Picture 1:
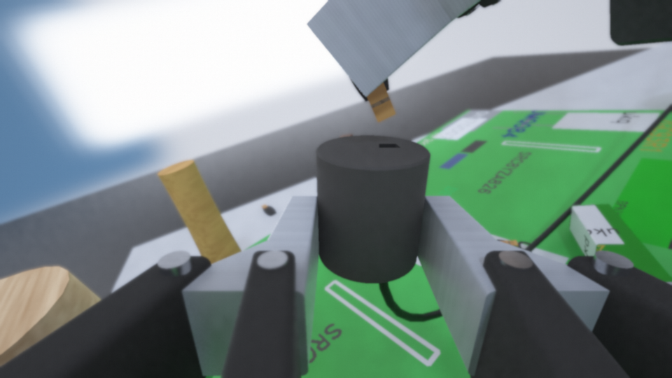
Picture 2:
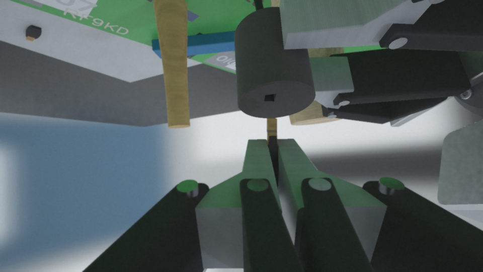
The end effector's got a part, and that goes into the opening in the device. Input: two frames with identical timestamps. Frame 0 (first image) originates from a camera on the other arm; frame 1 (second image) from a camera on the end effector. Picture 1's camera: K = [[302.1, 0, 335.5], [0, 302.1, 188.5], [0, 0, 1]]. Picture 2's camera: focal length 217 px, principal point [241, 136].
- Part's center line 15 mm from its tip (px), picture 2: [272, 162]
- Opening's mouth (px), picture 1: [388, 145]
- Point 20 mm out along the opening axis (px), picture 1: [395, 59]
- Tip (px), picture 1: [386, 117]
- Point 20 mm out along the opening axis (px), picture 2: [275, 155]
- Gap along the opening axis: 0.0070 m
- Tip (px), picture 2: [271, 118]
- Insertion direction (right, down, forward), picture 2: [-0.05, -0.95, 0.32]
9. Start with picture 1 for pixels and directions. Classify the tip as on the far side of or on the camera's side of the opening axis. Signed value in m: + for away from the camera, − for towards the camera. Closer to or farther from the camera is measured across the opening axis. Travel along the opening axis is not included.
-0.0002
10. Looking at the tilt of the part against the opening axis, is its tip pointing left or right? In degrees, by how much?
Right, 26 degrees
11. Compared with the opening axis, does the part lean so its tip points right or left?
Right
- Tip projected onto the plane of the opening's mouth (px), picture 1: [384, 145]
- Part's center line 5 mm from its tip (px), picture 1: [378, 98]
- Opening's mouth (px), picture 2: [269, 97]
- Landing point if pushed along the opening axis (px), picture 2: [269, 99]
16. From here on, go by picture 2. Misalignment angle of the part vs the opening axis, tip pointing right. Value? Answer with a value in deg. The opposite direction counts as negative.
+5
